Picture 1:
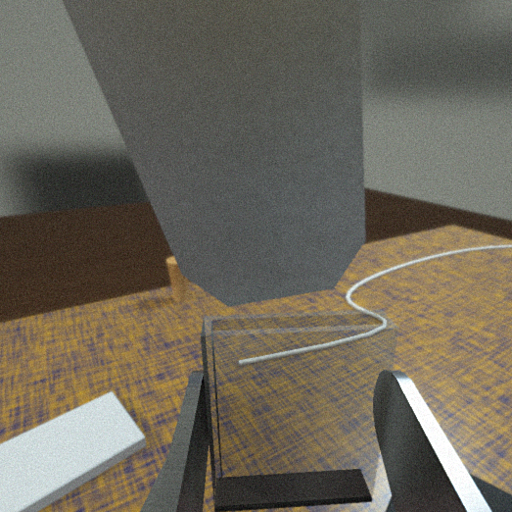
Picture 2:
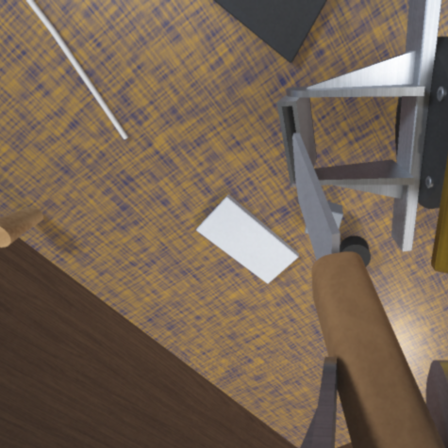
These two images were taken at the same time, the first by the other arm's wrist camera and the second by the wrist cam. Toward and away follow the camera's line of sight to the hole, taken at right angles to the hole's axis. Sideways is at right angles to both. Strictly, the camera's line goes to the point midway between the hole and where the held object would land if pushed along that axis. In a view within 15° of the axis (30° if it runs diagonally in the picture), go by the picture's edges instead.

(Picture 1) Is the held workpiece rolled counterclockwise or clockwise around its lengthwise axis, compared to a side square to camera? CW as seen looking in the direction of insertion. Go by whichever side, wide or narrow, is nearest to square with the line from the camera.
Clockwise
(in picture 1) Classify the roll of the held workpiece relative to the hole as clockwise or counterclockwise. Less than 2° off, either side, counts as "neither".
Clockwise
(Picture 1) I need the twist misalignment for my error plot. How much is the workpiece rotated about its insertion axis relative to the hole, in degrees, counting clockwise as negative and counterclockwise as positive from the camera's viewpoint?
-5°
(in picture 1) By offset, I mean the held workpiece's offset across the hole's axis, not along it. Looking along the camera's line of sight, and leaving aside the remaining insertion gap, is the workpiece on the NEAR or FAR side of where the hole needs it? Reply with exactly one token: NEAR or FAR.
NEAR
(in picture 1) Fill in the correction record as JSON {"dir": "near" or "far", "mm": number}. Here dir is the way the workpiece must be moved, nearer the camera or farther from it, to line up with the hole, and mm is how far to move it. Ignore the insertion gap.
{"dir": "far", "mm": 1.6}
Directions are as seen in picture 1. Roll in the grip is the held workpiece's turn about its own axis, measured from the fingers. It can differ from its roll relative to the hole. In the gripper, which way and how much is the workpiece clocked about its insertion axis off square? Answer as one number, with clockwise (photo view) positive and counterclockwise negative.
2°
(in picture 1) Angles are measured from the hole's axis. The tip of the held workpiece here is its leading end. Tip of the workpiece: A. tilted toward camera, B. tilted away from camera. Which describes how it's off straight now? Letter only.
B
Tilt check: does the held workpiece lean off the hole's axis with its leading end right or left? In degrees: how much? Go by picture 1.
Right, 10°
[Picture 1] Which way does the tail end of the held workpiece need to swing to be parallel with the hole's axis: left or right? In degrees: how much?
Right, 10°
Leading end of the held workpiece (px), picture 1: x=279, y=296
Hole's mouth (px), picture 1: x=297, y=321
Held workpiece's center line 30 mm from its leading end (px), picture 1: x=231, y=84
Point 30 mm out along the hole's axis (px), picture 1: x=304, y=125
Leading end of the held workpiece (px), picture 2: x=295, y=159
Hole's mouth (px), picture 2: x=293, y=147
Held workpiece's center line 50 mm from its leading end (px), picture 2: x=324, y=244
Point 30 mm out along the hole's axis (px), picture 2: x=278, y=172
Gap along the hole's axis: 5.3 mm
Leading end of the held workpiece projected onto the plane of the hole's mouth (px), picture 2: x=297, y=155
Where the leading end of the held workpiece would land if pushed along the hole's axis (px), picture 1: x=279, y=325
